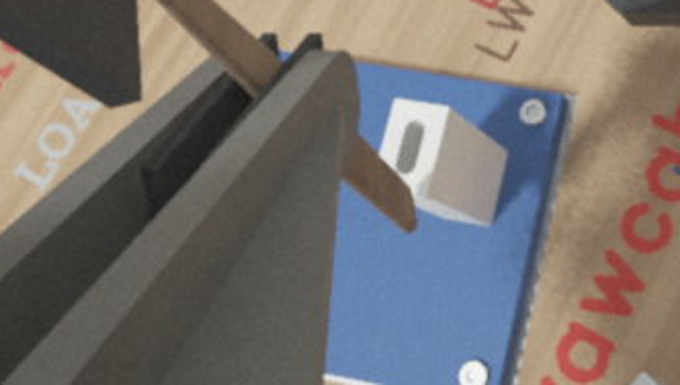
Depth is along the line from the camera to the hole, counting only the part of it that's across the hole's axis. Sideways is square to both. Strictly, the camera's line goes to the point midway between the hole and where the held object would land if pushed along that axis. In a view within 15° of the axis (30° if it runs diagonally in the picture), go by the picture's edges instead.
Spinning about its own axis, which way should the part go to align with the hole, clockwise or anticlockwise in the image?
It should go clockwise.
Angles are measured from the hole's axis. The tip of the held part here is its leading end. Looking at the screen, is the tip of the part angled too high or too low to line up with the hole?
Too low
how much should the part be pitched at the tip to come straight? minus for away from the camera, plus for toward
+3°
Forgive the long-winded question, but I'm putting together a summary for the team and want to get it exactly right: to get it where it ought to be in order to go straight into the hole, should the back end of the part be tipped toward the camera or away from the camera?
Away
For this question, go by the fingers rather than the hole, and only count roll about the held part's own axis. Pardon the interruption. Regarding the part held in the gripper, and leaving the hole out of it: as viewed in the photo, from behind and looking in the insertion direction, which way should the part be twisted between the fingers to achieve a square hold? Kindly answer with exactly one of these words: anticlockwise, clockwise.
clockwise
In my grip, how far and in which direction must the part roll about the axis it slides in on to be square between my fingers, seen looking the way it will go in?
15° clockwise
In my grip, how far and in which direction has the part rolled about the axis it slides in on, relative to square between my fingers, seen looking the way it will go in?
15° counterclockwise
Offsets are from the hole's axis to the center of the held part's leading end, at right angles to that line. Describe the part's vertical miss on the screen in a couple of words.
Too far down
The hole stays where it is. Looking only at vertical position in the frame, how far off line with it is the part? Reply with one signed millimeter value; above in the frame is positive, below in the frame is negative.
-10.2 mm
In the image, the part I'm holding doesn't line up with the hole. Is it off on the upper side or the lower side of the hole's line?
lower
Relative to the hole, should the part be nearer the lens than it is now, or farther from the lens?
Farther
